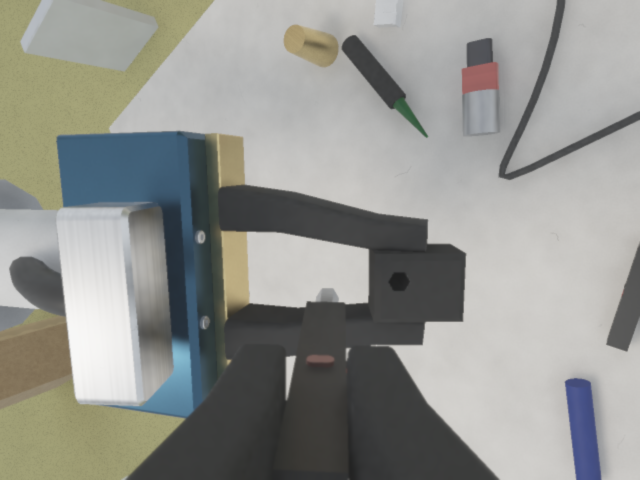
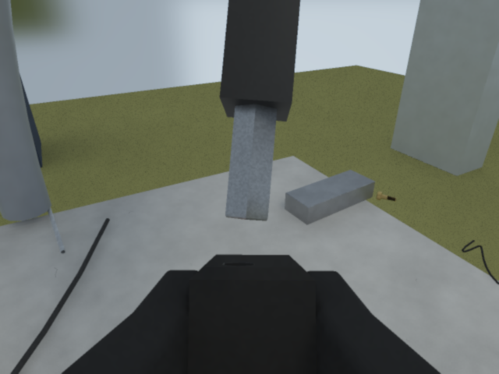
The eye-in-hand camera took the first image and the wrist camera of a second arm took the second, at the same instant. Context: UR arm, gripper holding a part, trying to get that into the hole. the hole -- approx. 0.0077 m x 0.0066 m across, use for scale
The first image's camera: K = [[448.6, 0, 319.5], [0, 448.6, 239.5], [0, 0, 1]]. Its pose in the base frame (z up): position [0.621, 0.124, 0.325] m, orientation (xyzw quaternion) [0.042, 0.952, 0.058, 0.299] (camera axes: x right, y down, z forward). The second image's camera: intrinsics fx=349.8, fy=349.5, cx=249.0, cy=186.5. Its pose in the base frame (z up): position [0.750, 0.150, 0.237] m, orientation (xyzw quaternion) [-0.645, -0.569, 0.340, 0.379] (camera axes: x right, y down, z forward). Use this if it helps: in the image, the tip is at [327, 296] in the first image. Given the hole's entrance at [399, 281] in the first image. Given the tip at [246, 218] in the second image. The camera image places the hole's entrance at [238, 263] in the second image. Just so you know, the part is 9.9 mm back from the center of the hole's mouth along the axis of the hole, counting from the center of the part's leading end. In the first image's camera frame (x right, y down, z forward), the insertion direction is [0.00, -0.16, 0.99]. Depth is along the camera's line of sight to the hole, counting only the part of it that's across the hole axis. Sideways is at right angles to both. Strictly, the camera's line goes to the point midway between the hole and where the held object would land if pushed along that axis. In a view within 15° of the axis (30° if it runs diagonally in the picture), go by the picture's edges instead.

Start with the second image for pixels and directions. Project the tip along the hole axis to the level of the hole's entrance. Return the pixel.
[246, 283]

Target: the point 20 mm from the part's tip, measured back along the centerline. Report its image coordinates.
[257, 92]

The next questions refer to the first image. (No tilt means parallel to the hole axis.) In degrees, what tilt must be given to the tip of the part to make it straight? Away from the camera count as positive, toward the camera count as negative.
+3.5°

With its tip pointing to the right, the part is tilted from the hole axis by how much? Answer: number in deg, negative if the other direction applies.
4.2

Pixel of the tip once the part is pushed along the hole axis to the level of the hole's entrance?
[327, 288]

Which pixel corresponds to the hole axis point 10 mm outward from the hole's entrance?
[404, 289]

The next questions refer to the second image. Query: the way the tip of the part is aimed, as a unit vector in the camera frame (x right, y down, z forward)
[-0.09, 1.00, -0.05]

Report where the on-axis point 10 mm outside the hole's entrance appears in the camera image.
[239, 219]

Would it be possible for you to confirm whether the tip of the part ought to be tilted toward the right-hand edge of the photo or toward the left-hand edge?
It ought to be tilted toward the right-hand edge.

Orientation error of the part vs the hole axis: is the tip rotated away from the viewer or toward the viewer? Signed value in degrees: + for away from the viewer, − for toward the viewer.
2.9
